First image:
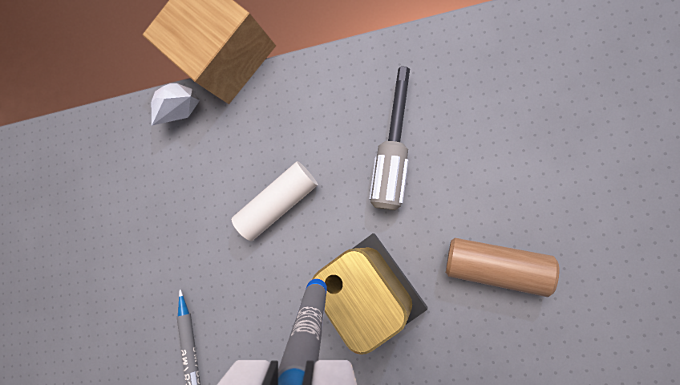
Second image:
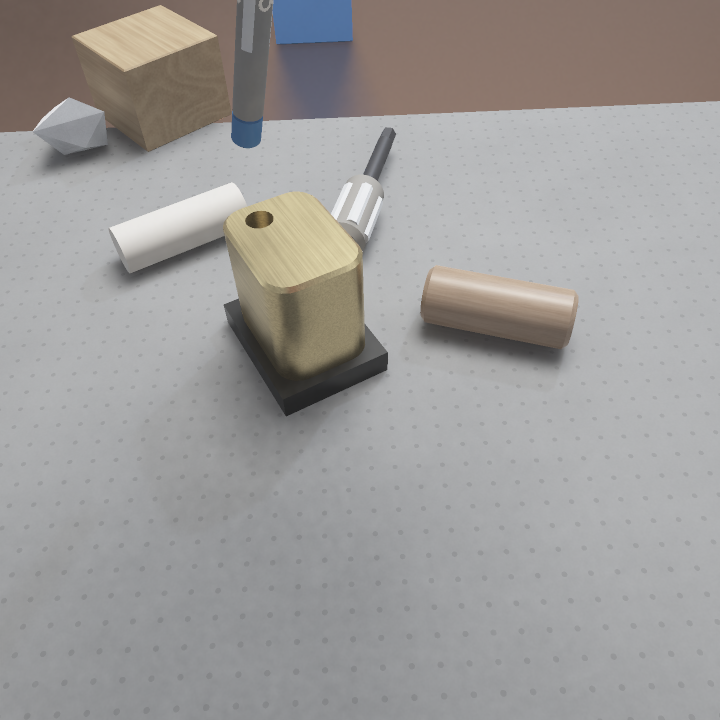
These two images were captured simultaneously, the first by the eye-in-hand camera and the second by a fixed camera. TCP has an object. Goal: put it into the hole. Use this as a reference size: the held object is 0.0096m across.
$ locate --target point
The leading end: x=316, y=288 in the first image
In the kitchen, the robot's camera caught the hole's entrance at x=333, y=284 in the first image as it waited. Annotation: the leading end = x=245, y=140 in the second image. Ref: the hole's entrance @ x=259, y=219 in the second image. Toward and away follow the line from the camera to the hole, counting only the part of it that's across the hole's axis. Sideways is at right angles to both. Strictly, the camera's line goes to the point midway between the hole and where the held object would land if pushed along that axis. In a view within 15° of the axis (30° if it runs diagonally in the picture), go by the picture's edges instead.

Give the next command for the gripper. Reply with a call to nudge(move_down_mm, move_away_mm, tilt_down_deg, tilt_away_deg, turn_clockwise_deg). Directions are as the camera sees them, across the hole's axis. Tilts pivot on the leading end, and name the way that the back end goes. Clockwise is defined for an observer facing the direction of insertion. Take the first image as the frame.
nudge(1.1, 0.1, -11, 10, 0)
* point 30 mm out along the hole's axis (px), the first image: x=317, y=290
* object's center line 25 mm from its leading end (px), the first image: x=313, y=303
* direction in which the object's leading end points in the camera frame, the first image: [0.00, 0.00, 1.00]
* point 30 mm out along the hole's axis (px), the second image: x=246, y=145
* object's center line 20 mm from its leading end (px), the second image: x=249, y=87
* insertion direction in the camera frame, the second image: [0.03, 0.65, 0.76]
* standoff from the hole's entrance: 31 mm
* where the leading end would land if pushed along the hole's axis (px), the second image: x=259, y=217
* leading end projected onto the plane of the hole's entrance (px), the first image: x=333, y=282
